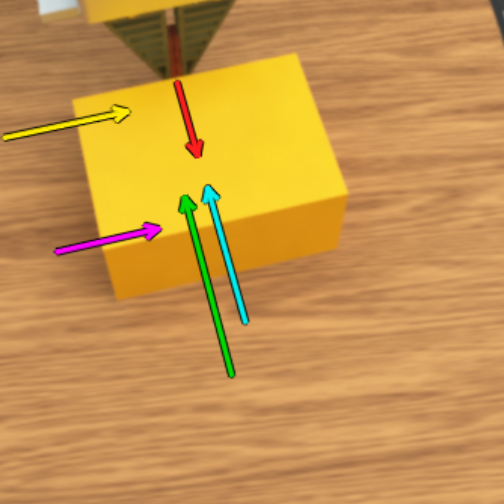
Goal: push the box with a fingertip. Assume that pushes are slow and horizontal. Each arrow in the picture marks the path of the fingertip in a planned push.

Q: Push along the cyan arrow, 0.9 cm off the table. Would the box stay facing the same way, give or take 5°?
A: Yes

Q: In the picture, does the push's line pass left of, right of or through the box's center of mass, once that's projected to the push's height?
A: Through it

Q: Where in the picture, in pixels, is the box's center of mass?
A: (207, 175)
